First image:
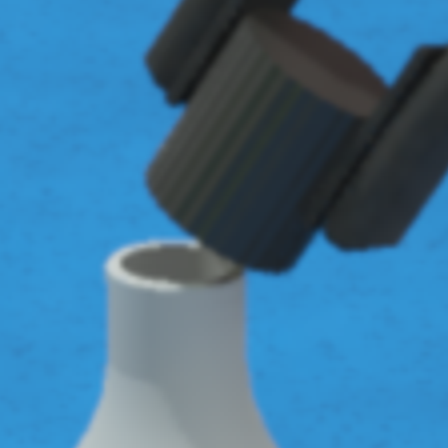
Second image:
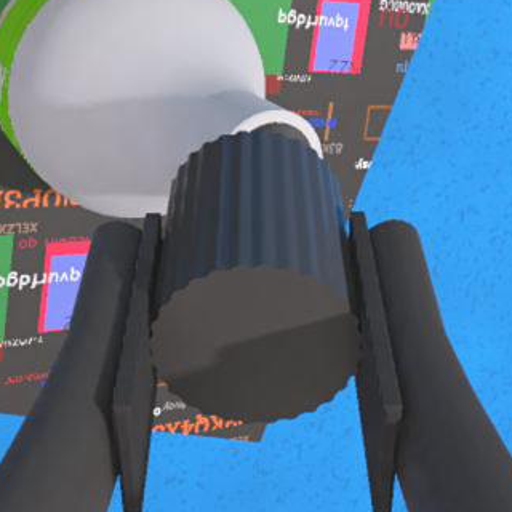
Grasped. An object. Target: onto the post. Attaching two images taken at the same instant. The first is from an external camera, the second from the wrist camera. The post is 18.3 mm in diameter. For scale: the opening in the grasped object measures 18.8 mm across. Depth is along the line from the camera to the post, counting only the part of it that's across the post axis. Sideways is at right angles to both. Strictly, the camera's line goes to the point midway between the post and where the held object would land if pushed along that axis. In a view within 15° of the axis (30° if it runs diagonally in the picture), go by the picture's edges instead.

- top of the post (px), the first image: [176, 263]
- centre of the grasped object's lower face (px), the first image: [220, 218]
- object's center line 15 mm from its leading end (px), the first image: [280, 129]
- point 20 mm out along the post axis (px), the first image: [175, 117]
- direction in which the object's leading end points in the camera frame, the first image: [-0.57, 0.72, 0.38]
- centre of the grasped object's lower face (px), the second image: [254, 202]
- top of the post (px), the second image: [270, 172]
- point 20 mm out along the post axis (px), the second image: [349, 221]
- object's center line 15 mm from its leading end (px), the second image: [255, 279]
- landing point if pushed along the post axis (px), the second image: [229, 184]
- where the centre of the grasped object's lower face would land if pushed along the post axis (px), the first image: [220, 273]

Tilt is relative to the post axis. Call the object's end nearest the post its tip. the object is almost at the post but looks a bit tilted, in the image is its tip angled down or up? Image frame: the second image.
its tip is angled up.

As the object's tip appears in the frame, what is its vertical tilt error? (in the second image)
Tip tilted up

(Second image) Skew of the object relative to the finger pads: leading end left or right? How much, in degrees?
0°

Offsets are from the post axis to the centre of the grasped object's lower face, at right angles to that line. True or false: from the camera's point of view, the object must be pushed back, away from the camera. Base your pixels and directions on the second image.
True

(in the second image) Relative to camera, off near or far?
Near

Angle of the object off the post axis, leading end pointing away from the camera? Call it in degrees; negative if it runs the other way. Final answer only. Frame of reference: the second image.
13

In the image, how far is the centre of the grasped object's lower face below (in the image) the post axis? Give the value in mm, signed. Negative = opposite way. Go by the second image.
4.7

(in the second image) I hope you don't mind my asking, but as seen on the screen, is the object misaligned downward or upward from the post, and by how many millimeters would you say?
Downward, 4.7 mm
